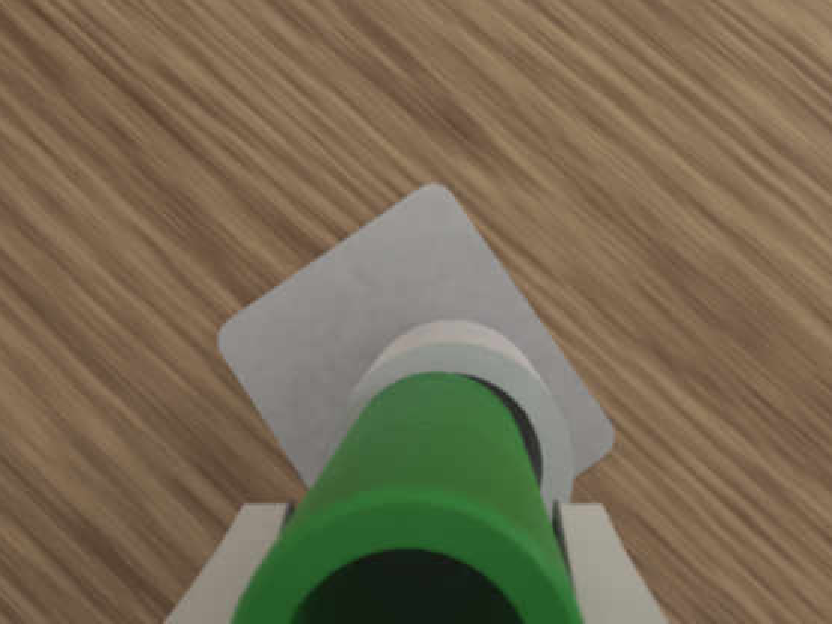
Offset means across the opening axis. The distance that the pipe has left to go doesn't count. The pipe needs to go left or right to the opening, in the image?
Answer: Right
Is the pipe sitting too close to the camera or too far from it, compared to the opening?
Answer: Too close
